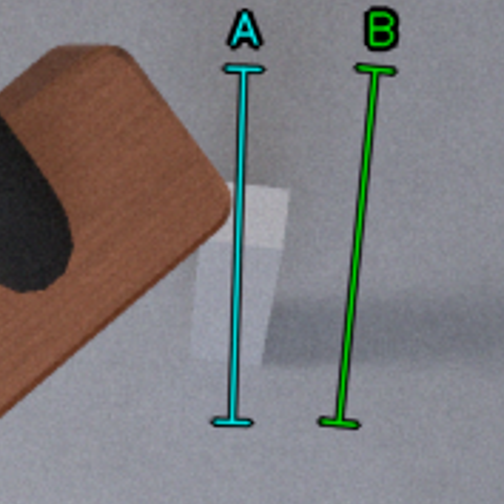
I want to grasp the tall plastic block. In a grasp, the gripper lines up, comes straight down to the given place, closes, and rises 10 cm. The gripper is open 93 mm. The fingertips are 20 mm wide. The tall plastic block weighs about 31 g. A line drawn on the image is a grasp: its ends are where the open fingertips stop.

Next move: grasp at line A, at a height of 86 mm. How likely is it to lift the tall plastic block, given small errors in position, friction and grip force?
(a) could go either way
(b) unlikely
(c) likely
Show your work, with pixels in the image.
Open fingertips: (232, 422) and (243, 69)
Way in: clear.
The fingers overlap it by 25 mm from their tips.
Width at the pads: 16 mm
Once gripped, the pads press on it head-on.
Weight: about 31 g
Center of mass: (235, 279), 2 mm horizontally from the middle of where it's gripped
The pads can hold that.
Answer: c
